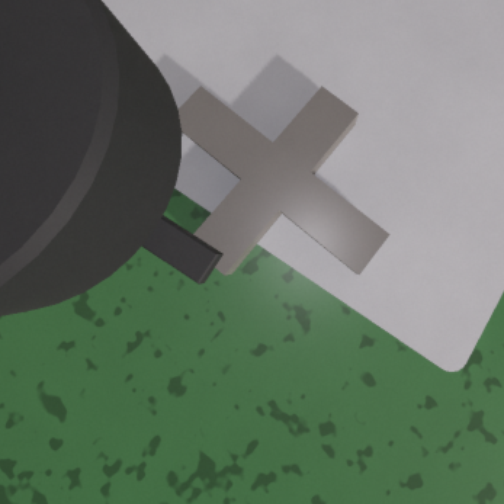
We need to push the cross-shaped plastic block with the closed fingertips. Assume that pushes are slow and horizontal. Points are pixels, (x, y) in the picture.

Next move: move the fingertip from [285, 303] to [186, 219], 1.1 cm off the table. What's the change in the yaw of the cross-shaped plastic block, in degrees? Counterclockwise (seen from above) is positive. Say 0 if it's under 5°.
-32
